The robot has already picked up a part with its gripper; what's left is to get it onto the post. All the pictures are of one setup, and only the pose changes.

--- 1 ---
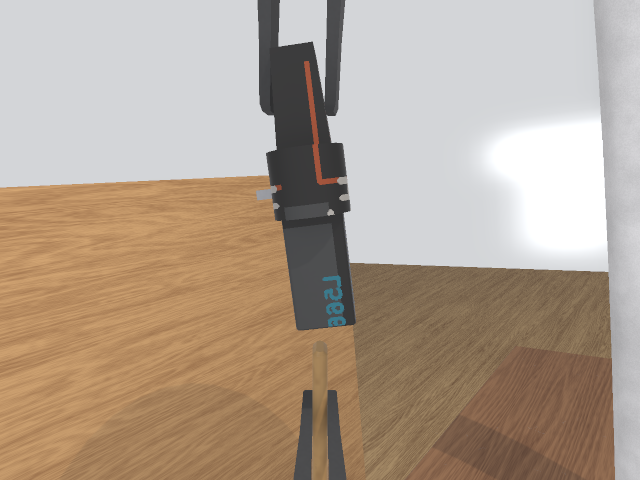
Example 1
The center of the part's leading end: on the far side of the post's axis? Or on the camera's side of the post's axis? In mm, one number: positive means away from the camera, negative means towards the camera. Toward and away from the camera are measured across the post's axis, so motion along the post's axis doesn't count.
-6.8
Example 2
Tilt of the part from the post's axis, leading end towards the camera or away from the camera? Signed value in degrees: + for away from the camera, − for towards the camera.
1
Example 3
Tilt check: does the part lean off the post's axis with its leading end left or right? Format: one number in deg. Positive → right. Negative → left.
7
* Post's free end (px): [320, 346]

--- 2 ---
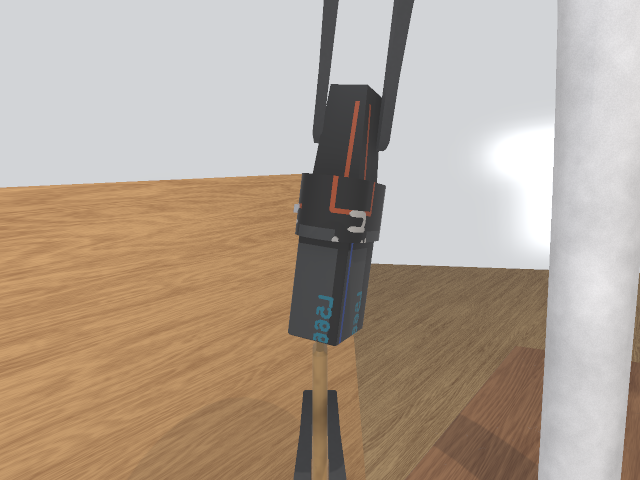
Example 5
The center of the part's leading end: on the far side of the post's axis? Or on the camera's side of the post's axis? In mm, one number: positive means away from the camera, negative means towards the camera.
0.1
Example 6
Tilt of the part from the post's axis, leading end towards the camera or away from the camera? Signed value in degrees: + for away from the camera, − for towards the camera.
-1
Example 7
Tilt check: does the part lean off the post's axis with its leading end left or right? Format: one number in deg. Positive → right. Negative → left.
-7
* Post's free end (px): [320, 346]
